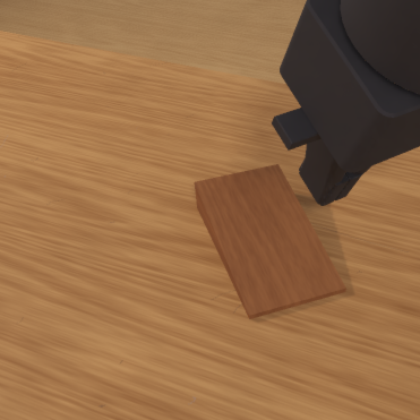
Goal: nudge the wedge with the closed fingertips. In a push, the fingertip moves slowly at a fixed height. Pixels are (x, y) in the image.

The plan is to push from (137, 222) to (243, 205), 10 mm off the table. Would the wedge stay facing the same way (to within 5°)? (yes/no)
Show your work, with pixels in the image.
In the image, it goes mostly right.
The center of mass is at (258, 224). Projected to the push's height, it's at (257, 220).
The push's line passes above the center of mass.
Pushing right, above the center of mass, turns it clockwise.
Answer: no
